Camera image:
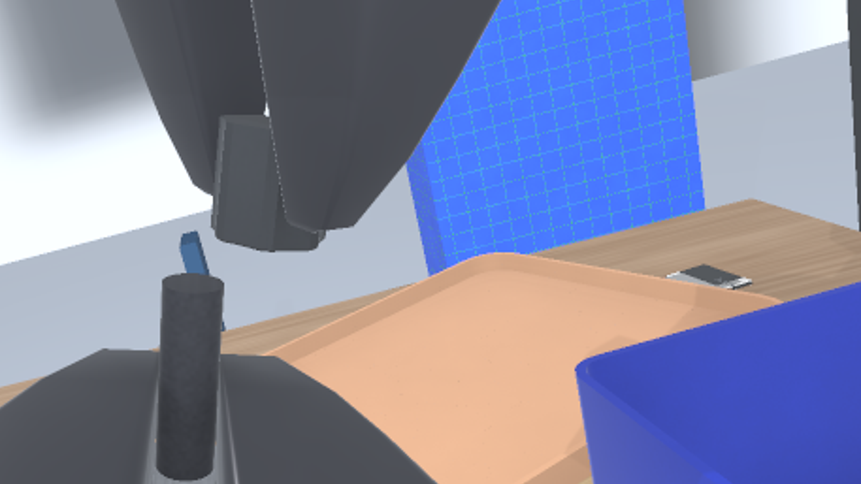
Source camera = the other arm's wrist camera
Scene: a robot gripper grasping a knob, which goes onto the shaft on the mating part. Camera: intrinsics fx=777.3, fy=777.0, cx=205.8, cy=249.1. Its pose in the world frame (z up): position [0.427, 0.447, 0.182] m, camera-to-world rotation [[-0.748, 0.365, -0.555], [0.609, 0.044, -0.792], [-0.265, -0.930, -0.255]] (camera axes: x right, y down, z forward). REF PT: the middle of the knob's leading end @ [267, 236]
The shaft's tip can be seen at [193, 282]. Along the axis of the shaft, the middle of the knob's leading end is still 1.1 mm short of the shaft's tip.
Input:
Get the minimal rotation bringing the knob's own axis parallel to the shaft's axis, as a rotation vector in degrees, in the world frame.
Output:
[1, 1, 0]
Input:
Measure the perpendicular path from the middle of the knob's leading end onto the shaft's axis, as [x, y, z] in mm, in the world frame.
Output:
[17.6, 7.6, 2.7]
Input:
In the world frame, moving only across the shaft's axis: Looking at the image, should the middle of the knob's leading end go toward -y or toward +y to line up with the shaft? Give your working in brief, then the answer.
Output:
Move to the right ≈ -8.4 mm, along [-0.70, 0.64, -0.31]
Move further from the camera ≈ -17.5 mm, along [-0.67, -0.74, 0.00]
y: -8.4 × 0.64 + -17.5 × -0.74 = 7.6 mm
Answer: +y
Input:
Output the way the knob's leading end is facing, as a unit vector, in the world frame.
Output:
[0.26, -0.23, -0.94]
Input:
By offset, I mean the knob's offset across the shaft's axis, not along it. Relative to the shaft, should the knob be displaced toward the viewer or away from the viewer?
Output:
Toward the viewer
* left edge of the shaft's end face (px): [162, 280]
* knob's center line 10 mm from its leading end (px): [275, 160]
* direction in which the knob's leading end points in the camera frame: [-0.08, 0.96, 0.28]
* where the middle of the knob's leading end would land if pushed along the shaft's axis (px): [266, 244]
